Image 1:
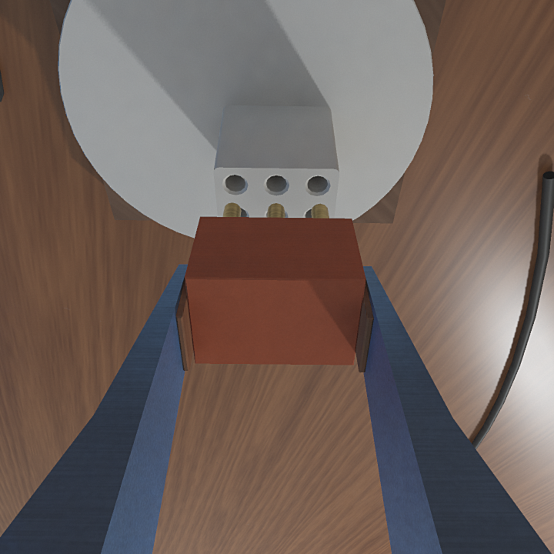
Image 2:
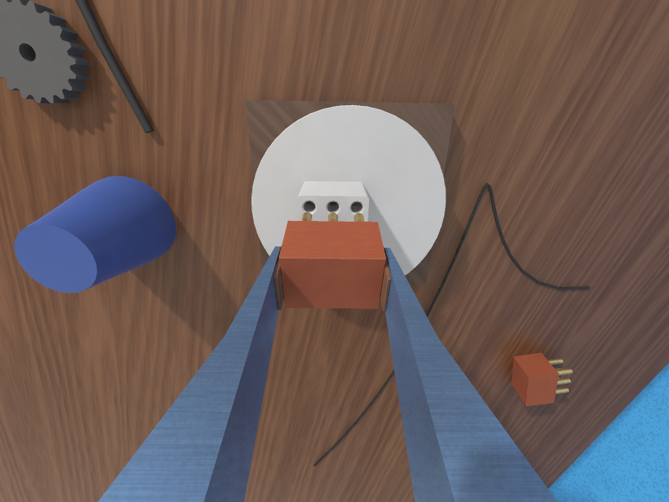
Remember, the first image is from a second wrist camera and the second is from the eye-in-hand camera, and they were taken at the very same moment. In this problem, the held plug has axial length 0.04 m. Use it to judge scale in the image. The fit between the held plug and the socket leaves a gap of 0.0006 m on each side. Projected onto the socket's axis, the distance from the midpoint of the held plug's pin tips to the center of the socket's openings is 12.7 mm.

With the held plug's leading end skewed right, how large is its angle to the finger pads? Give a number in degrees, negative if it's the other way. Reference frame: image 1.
0
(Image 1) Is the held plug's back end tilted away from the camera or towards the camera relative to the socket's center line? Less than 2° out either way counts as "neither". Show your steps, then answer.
If it were straight, the held plug would be seen about 42° from end-on
It's seen about 31° from end-on
Its back end leans 42 - 31 = 11° towards the camera, so its leading end points away from the camera
Answer: Towards
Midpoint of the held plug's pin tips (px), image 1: [275, 229]
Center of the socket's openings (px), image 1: [276, 201]
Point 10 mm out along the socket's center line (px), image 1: [275, 223]
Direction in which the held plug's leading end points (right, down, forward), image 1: [0.00, -0.59, 0.81]
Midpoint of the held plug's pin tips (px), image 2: [332, 228]
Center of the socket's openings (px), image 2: [333, 219]
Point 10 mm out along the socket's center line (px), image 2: [332, 225]
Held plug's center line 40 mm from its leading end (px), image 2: [332, 284]
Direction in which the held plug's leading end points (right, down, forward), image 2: [0.00, -0.59, 0.81]
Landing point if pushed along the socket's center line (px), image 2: [333, 219]
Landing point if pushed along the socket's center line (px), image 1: [276, 200]
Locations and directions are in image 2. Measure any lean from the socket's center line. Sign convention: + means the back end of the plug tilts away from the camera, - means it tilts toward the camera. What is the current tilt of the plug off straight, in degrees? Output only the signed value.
+11
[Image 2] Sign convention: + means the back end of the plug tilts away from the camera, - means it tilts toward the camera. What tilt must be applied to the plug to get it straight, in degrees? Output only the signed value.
-11
